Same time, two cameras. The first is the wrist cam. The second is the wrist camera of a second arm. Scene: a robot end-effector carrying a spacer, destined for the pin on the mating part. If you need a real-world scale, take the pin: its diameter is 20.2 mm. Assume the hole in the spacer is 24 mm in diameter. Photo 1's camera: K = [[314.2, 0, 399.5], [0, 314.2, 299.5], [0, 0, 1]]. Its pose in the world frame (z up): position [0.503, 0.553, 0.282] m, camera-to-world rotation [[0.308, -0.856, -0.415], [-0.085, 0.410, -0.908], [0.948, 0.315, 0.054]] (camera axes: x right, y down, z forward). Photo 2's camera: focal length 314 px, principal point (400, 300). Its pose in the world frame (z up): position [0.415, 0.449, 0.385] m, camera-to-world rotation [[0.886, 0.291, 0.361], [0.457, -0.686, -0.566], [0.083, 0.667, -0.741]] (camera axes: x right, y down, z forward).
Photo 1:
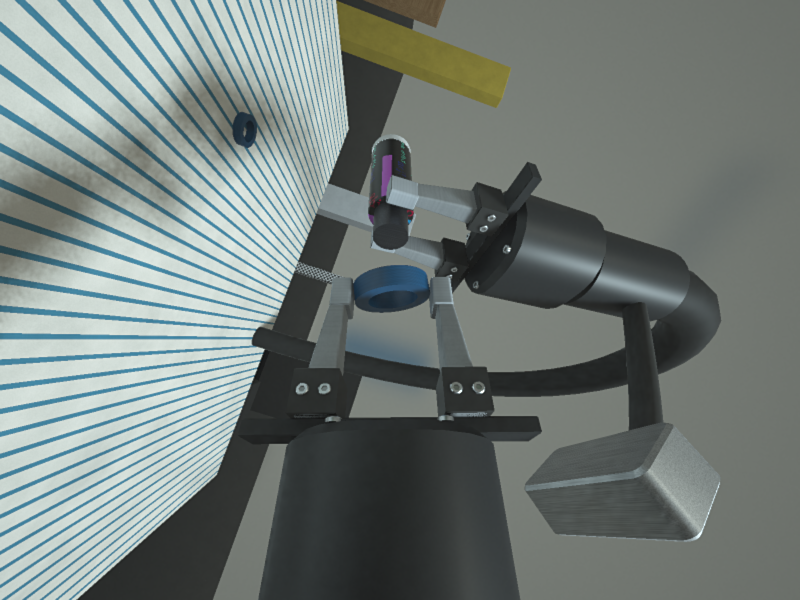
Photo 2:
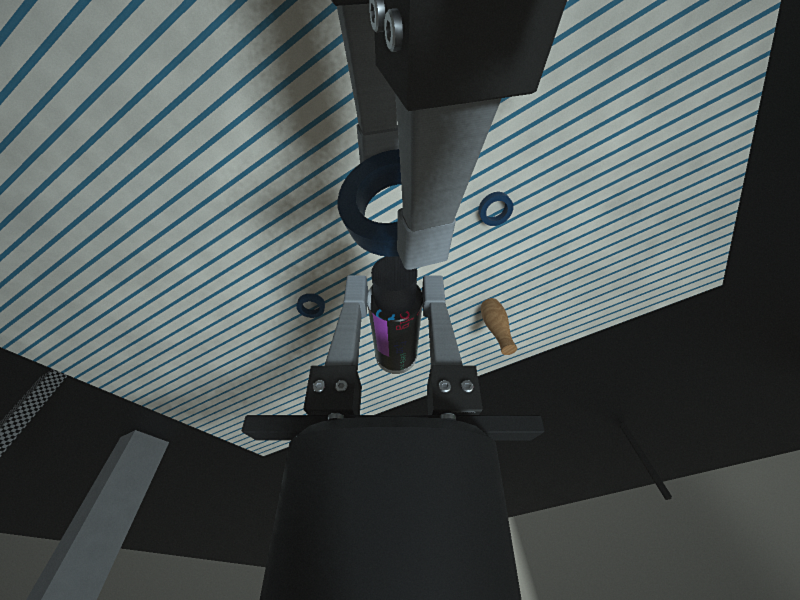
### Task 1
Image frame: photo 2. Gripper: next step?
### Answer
Swing the spacer's back end 11° right and 11° away from the camera, pivoting on its leading end. Shift the spacer 1.7 mm left. Then slide it straight on.
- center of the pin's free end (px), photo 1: (390, 237)
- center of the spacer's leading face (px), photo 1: (390, 281)
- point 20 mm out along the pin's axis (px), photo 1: (390, 264)
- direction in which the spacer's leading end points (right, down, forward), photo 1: [-0.13, -0.93, 0.35]
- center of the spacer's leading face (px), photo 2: (397, 211)
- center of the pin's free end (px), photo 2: (394, 272)
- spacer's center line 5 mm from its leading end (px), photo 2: (394, 201)
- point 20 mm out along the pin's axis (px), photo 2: (393, 239)
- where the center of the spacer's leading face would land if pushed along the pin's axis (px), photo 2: (398, 271)
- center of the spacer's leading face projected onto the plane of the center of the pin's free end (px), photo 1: (390, 235)
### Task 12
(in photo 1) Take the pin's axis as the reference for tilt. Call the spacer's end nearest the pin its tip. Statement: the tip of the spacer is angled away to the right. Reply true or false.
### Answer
false
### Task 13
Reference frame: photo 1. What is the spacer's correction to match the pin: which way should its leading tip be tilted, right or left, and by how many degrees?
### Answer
Right, 7 degrees
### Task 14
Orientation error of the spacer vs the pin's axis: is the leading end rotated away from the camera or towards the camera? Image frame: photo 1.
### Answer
towards
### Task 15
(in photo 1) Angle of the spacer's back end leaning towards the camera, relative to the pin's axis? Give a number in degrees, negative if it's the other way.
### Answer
-14
